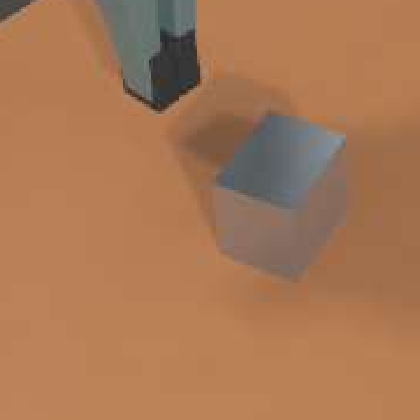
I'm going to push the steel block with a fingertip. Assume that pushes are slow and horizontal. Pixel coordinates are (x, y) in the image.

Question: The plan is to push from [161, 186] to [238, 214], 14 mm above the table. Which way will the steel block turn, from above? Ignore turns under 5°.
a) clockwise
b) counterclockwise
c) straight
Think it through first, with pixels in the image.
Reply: In the image, it goes mostly right.
The center of mass is at [283, 195]. Projected to the push's height, it's at [282, 191].
The push's line passes below the center of mass.
Pushing right, below the center of mass, turns it counterclockwise.
Answer: b
